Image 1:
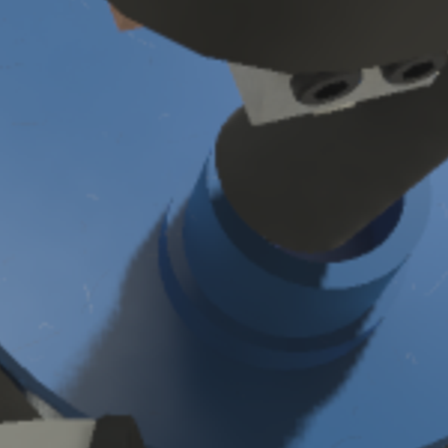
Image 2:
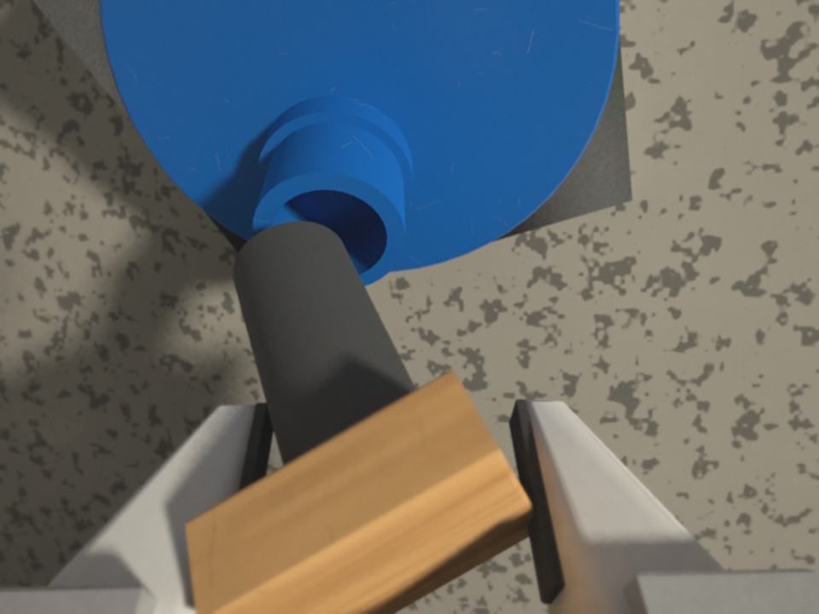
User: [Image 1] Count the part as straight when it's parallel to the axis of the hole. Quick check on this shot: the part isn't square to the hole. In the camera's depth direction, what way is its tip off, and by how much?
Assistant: Toward the camera, 15°

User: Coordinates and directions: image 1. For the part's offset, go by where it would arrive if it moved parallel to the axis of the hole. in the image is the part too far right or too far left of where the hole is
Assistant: too far left

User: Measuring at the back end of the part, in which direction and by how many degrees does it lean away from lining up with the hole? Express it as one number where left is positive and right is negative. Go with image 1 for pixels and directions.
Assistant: -14°

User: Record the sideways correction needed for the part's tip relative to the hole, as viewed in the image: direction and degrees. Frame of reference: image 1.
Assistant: Right, 14°

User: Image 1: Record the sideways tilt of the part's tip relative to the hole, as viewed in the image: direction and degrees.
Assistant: Left, 14°

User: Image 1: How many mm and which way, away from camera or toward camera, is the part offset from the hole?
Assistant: 5.1 mm toward the camera.
